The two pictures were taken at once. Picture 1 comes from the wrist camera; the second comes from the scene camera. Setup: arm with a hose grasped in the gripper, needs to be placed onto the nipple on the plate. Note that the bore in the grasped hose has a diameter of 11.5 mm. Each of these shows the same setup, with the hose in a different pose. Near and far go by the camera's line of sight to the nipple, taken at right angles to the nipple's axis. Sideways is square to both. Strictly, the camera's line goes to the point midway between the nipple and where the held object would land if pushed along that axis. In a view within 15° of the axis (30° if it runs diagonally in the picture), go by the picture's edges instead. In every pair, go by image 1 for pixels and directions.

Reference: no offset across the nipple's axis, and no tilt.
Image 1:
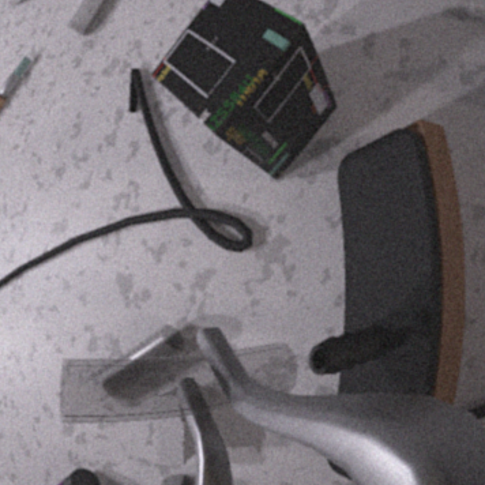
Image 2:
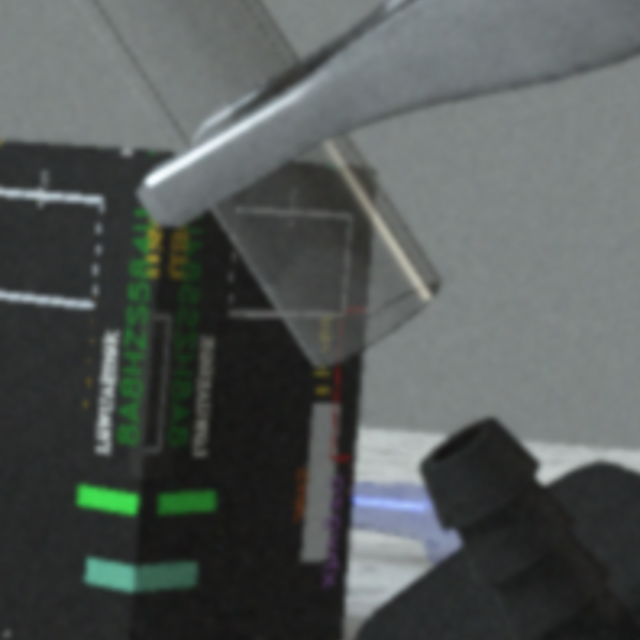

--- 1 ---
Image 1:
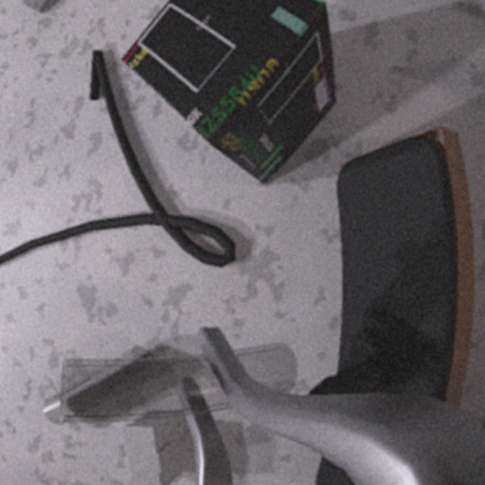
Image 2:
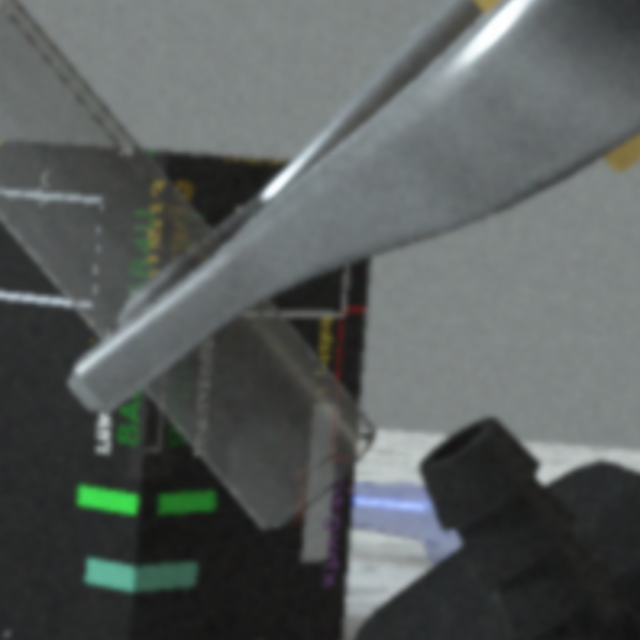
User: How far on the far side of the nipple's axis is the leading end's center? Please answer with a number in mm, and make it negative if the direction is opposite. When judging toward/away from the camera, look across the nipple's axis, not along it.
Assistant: +6.2

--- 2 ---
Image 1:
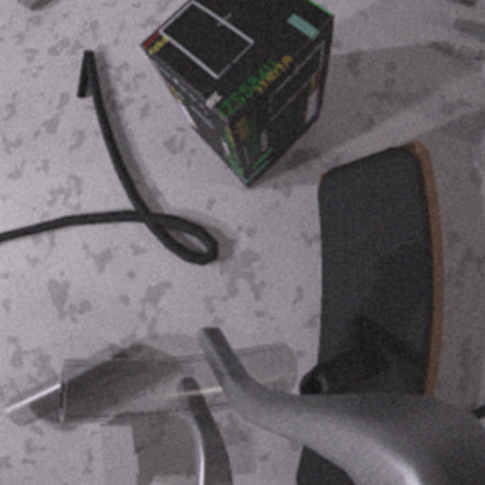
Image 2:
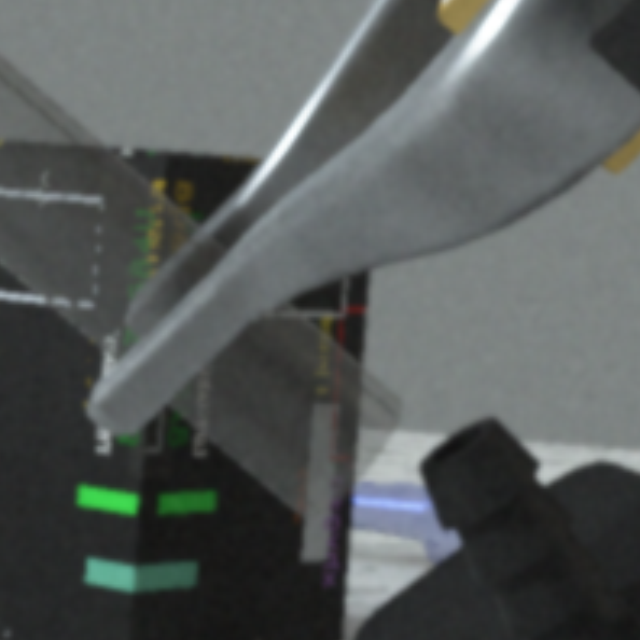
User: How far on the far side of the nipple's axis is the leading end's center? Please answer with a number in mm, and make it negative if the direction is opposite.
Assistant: +5.1

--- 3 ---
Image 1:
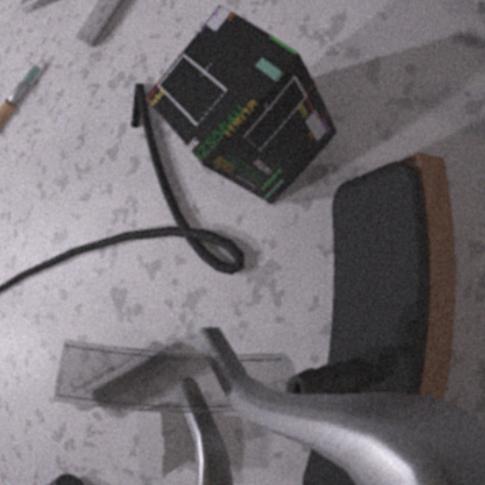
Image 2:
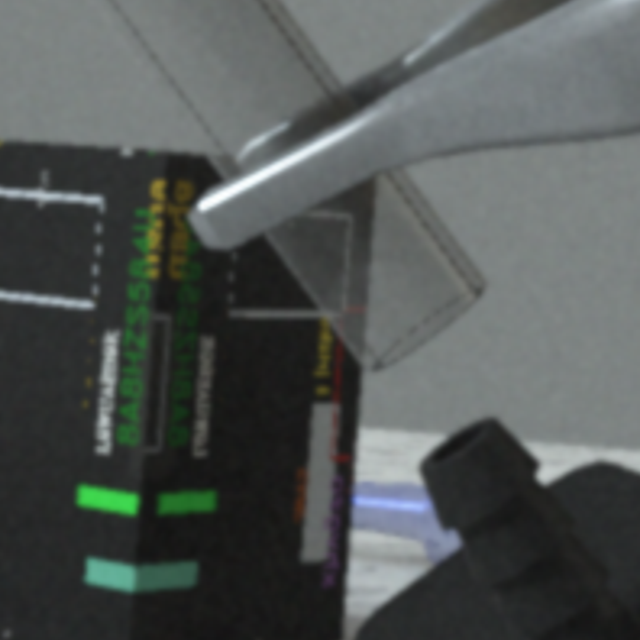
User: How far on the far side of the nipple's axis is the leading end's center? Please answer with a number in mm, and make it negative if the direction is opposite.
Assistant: -6.0
